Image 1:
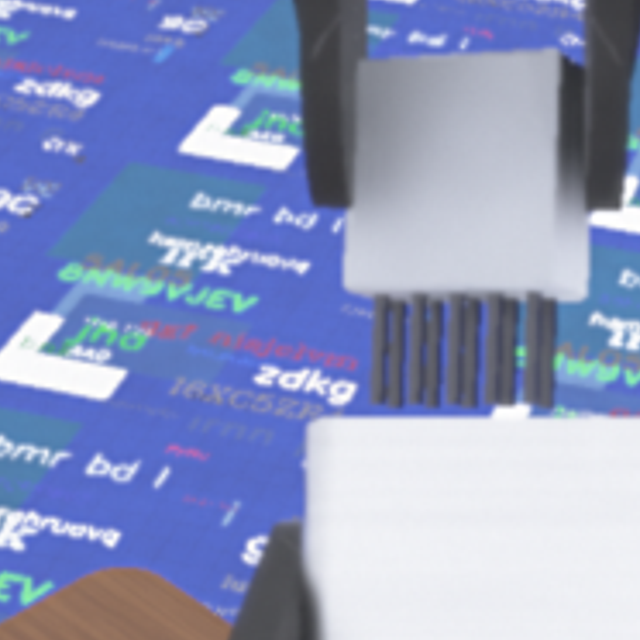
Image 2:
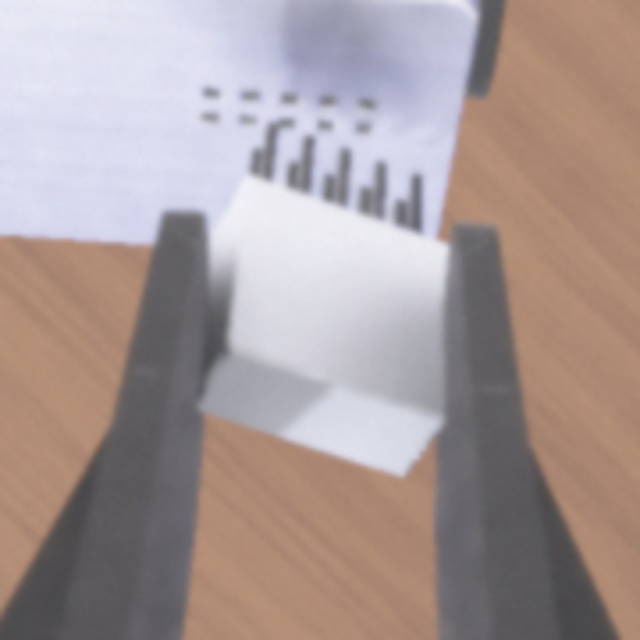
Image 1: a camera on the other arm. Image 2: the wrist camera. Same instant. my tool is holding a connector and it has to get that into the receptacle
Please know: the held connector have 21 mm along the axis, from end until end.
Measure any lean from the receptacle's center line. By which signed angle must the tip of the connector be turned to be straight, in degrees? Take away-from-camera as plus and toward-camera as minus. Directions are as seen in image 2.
-10°
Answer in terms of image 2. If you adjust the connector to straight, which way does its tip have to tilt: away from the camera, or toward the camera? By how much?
Toward the camera, 10 degrees
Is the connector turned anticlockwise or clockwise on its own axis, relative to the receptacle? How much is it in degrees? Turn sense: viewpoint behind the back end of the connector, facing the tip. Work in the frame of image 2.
Clockwise, 19 deg
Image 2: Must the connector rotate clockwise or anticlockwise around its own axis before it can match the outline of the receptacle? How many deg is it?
Anticlockwise, 19 deg
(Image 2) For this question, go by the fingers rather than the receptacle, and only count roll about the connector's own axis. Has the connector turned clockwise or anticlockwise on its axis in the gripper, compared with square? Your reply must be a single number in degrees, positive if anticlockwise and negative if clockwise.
-22
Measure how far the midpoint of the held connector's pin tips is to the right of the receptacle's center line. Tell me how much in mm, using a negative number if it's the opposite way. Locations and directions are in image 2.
+3.3
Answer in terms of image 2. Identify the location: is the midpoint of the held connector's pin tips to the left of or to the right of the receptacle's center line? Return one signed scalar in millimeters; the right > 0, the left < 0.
+3.3
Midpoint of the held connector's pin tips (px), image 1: (461, 406)
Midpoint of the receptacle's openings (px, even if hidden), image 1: (514, 468)
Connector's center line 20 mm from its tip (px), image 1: (473, 84)
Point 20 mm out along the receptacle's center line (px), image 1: (518, 159)
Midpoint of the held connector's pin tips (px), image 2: (336, 165)
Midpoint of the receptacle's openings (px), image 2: (288, 112)
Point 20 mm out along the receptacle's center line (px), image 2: (273, 373)
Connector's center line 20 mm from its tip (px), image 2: (319, 399)
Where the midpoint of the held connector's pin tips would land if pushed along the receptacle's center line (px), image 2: (338, 117)
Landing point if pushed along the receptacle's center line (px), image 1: (460, 468)
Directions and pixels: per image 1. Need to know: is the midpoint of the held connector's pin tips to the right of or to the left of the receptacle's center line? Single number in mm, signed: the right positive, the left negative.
-3.3
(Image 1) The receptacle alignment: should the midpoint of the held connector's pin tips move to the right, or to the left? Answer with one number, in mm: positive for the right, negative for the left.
+3.3
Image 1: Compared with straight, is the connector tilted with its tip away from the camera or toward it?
It's tilted with its tip away from the camera.
